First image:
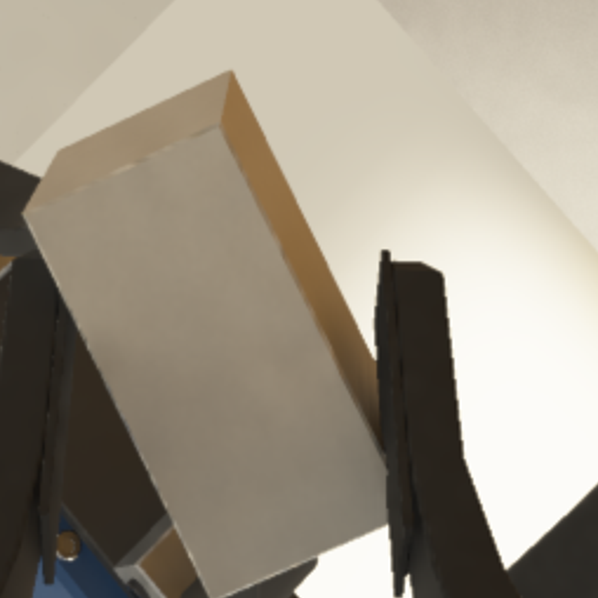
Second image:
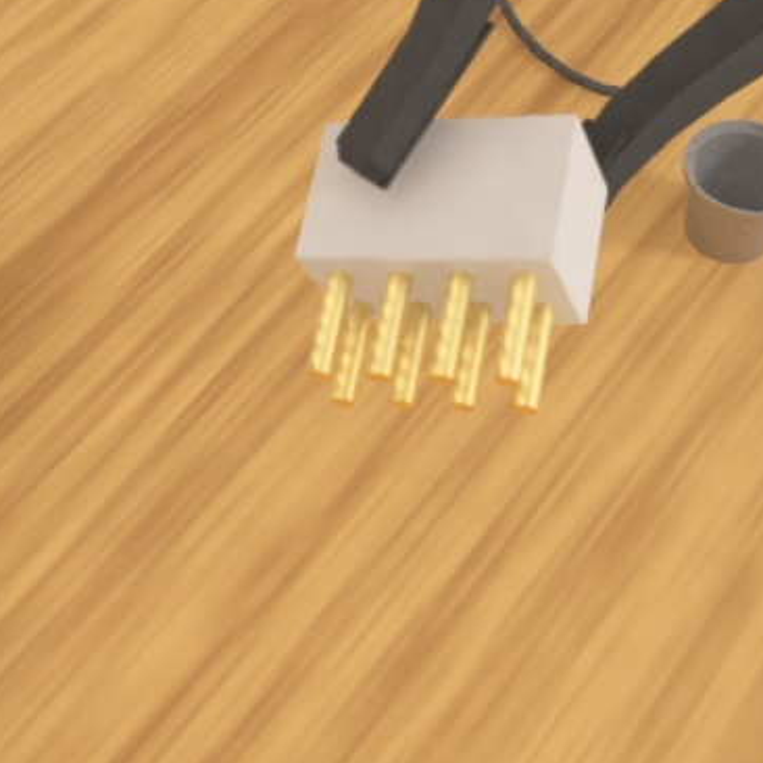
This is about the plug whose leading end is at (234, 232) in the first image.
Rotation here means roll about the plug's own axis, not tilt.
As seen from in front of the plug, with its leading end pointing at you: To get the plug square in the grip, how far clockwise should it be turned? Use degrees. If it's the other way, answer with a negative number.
-27
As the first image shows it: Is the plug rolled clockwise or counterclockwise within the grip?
Counterclockwise
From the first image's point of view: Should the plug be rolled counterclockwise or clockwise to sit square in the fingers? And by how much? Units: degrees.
Clockwise, 27°
